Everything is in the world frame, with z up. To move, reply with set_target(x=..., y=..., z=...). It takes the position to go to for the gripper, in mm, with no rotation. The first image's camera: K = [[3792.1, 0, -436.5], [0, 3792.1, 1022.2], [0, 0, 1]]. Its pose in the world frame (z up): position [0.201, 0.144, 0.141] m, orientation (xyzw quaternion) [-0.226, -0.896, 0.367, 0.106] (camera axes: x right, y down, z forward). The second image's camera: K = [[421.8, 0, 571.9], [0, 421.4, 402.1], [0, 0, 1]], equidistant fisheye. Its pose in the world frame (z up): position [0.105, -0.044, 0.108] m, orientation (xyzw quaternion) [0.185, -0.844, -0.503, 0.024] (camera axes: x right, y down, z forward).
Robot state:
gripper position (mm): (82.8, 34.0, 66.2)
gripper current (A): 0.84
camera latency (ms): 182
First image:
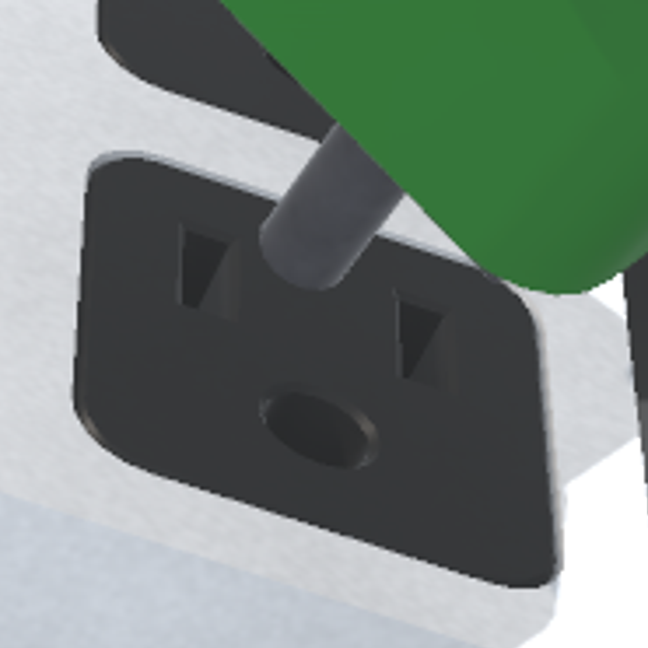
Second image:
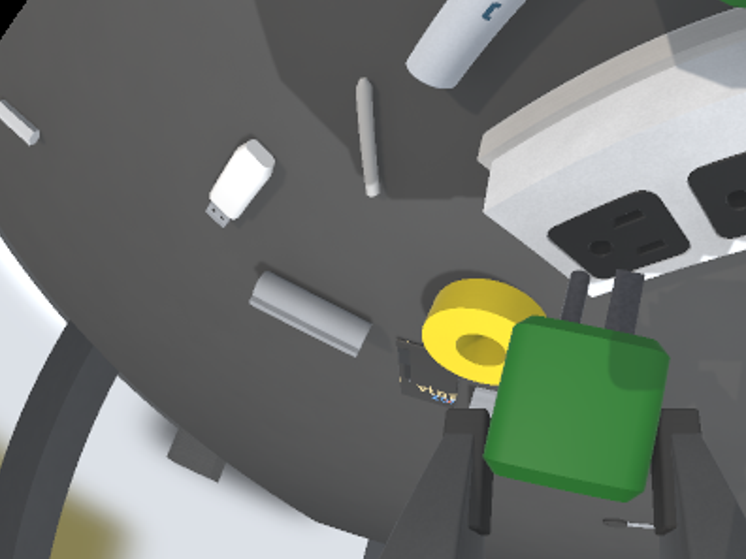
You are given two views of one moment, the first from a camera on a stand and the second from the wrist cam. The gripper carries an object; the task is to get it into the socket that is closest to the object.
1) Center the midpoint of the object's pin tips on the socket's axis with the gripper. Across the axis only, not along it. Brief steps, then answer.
Now at (82.8, 34.0, 66.2)
Move by (-3.9, -1.4, -0.6)
x: 82.8 - 3.9 = 78.9
y: 34.0 - 1.4 = 32.6
z: 66.2 - 0.6 = 65.6
Answer: set_target(x=78.9, y=32.6, z=65.6)
